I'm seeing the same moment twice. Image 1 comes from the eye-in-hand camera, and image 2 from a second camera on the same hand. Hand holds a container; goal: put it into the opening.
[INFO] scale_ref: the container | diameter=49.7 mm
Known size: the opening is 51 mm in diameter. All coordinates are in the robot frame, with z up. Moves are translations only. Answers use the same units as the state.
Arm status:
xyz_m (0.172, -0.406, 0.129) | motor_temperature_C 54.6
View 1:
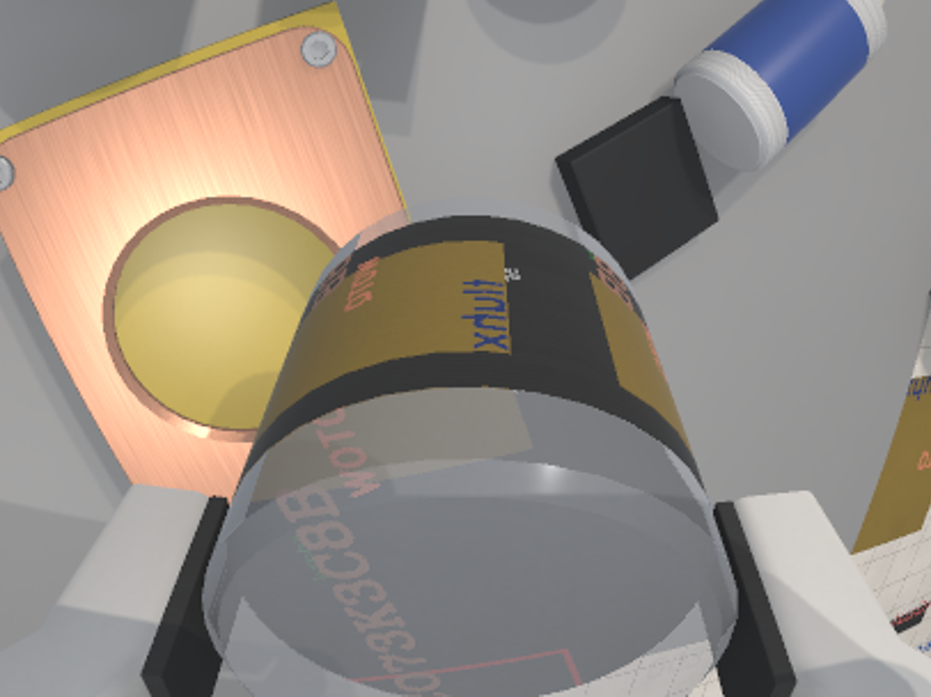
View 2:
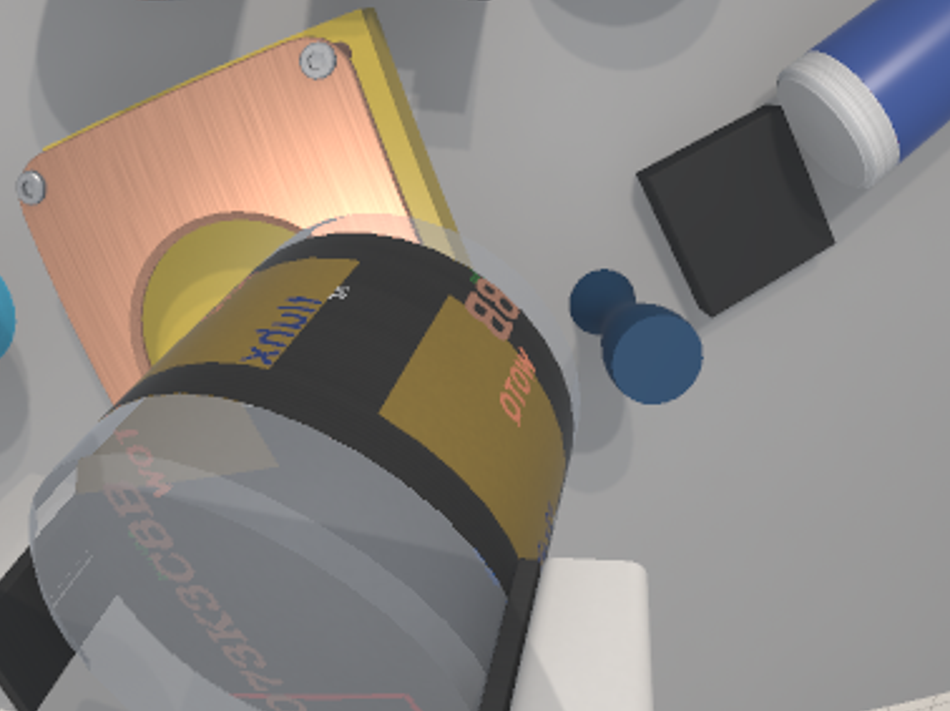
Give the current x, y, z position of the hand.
(0.172, -0.406, 0.129)
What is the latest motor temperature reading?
54.6 C
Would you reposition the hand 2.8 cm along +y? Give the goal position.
(0.172, -0.378, 0.129)
